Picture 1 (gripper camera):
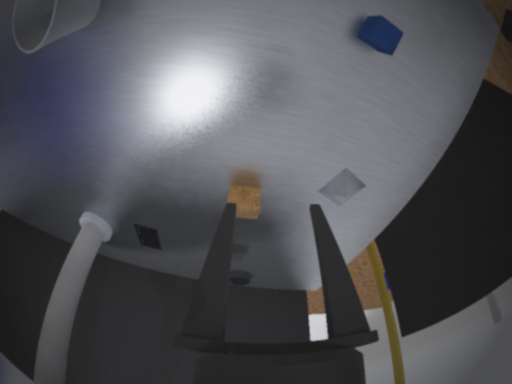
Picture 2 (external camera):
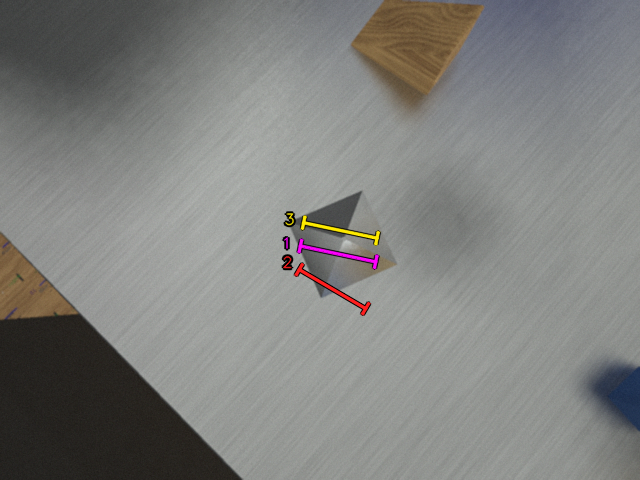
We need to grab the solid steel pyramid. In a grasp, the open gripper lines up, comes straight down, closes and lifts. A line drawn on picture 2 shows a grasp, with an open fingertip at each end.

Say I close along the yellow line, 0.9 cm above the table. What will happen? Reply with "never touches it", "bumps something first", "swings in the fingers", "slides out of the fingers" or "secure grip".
slides out of the fingers
